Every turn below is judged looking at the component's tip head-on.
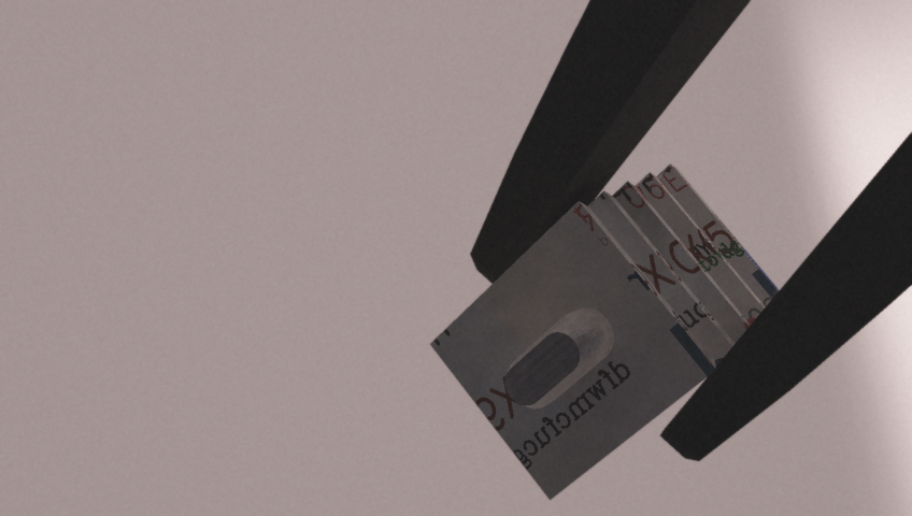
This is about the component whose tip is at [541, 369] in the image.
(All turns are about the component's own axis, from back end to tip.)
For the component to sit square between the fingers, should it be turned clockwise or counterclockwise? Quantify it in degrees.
Counterclockwise, 11°

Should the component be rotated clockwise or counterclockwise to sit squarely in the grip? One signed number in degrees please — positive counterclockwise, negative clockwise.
+11
